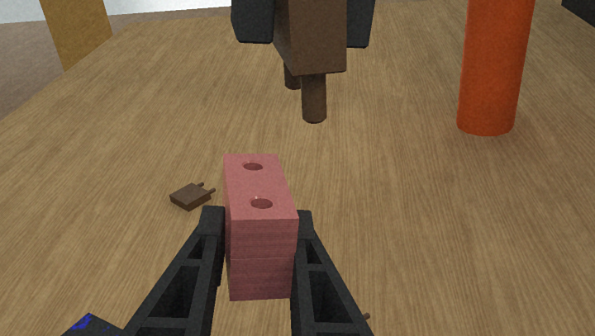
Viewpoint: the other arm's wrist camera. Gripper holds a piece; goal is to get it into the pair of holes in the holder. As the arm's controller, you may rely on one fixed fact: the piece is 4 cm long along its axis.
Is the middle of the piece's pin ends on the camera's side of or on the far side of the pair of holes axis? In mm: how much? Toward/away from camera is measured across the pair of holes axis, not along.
18 mm to the camera's side
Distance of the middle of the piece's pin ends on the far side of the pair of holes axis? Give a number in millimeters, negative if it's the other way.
-18
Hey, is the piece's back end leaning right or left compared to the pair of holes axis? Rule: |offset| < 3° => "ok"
left
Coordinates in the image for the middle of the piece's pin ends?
[304, 102]
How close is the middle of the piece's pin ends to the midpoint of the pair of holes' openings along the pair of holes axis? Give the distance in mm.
28 mm
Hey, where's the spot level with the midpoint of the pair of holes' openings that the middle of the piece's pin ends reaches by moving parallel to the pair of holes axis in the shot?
[292, 221]
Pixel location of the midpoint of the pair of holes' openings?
[257, 182]
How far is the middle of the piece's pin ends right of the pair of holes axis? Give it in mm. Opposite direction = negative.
9
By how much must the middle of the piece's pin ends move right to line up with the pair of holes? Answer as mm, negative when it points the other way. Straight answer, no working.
-9
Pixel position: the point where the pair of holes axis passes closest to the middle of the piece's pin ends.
[262, 74]
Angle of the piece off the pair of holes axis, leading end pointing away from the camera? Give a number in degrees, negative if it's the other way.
1
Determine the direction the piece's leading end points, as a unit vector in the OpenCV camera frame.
[0.05, 0.86, 0.50]
